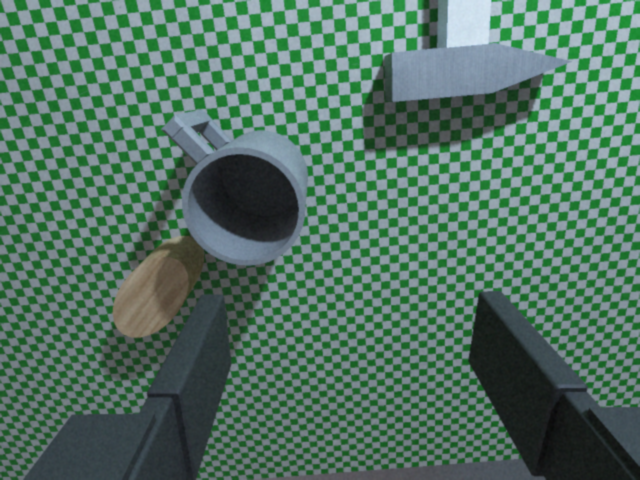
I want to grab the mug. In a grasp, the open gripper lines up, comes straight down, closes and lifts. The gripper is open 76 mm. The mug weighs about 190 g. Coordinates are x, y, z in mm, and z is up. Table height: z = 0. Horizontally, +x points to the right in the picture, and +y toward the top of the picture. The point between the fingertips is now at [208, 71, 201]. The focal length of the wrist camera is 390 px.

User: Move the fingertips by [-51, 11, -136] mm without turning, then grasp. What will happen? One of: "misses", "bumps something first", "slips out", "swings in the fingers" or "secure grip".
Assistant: secure grip
